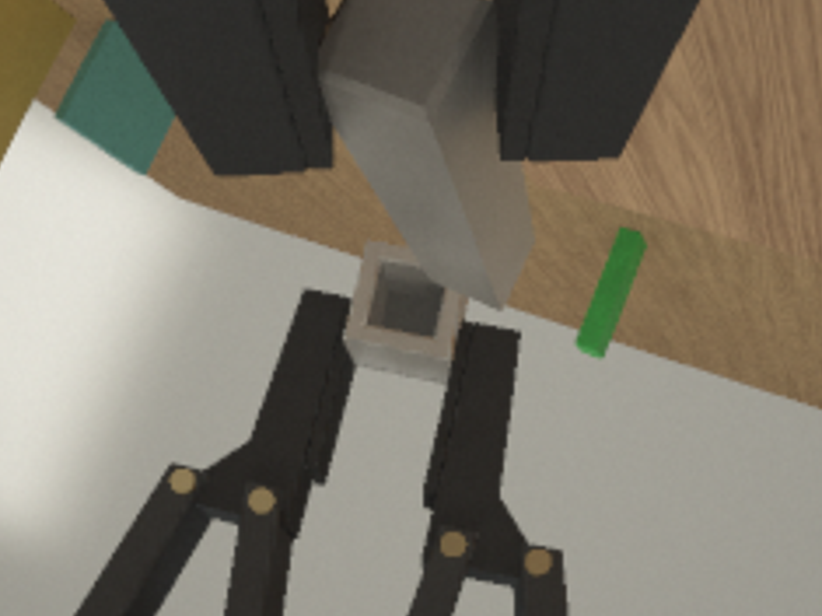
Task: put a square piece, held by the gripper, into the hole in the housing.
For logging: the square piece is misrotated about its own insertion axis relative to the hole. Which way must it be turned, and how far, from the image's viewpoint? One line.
counterclockwise 14 degrees

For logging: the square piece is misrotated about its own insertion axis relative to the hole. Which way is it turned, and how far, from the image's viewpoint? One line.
clockwise 14 degrees

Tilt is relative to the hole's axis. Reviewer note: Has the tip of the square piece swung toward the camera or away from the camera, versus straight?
The tip has swung 4° away from the camera.

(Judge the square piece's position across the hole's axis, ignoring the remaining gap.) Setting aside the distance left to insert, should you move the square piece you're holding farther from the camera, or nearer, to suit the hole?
Farther

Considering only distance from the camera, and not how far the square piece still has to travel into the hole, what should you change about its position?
Move it farther from the camera

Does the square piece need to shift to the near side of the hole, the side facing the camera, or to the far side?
far

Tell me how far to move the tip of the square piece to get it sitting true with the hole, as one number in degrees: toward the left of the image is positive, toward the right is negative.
7°

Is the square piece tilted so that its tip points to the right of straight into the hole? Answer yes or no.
yes

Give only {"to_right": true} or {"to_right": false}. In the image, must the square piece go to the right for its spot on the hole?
{"to_right": false}

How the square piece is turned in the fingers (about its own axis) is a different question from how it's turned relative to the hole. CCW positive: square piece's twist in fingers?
-29°

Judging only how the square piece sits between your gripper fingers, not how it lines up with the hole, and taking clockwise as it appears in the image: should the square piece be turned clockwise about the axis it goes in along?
No

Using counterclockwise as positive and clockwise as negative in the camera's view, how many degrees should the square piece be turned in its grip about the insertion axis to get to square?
+29°
